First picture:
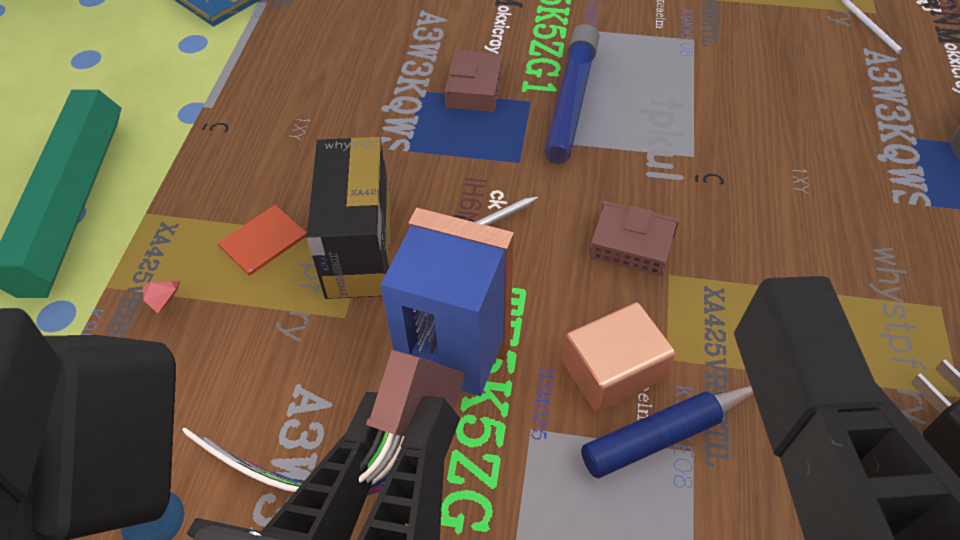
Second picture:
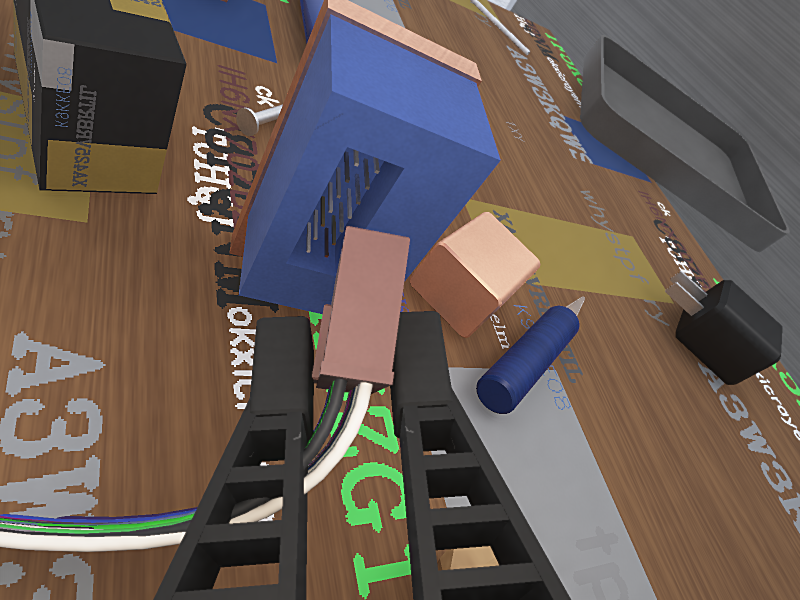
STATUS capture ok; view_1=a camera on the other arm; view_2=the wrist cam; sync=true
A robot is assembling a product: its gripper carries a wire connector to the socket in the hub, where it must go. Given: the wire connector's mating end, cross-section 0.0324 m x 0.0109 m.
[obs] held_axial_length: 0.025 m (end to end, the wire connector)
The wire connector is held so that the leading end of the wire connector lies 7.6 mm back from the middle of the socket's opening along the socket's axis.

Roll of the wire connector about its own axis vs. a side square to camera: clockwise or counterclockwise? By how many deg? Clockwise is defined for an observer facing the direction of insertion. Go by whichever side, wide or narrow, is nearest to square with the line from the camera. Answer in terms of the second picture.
Clockwise, 4°

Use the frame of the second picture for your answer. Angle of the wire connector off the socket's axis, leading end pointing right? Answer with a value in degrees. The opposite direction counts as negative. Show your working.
Leading end at [368, 259]
20 mm back along its center line: [352, 359]
If it were straight, that would be at [373, 344]
The difference has a component of 21.9 px left
At about 5.53 px/mm, that's 21.9 / 5.53 = 4.0 mm
Its back end leans asin(4.0 / 20) = 12° that way, so its leading end points right
Final answer: 12

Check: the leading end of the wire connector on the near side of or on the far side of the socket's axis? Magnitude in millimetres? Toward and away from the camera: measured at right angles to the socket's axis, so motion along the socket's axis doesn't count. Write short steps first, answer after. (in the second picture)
The second picture: leading end at [368, 259], socket at [340, 219]
The first picture: leading end at [430, 361], socket at [421, 336]
Let g be the gap along the axis, d the offset away from the second picture's camera, and s the offset to the right in the second picture
s ≈ 5.1 mm
In the second picture it looks 7.8 mm out along the axis: 0.69 g + 0.72 d - 0.02 s = 7.8
In the first picture it looks 6.2 mm across the axis (right is positive): 0.68 d + 0.74 s = 6.2
Solving: g = 7.7 mm, d = 3.6 mm
Final answer: Far side, 3.6 mm

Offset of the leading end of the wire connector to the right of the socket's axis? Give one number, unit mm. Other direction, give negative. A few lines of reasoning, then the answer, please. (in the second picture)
Leading end at [368, 259], socket at [340, 219]
Gap along the axis ≈ 7.6 mm
Pushed straight in, it lands at [366, 231]
Its miss has a component of 25.0 px right
Scale that way ≈ 4.95 px/mm
Offset = 25.0 / 4.95 = 5.1 mm
Final answer: 5.1

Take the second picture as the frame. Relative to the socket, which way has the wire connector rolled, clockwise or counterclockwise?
Counterclockwise

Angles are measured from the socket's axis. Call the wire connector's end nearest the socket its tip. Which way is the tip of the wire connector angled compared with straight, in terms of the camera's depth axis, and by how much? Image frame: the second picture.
Toward the camera, 24°

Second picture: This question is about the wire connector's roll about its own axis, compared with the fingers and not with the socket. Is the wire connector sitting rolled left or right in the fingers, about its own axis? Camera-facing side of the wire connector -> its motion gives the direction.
Right
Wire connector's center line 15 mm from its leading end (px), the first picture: [416, 404]
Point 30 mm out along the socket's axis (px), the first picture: [387, 412]
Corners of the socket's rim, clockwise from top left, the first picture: [401, 305], [434, 314], [439, 365], [410, 356]
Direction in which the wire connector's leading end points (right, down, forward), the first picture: [0.29, -0.95, 0.14]
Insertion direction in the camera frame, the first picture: [0.33, -0.76, 0.56]
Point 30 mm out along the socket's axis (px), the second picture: [344, 346]
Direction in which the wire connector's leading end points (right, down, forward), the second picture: [0.13, -0.96, 0.24]
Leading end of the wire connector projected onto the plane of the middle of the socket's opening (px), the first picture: [438, 343]

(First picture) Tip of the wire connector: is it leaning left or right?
Left.
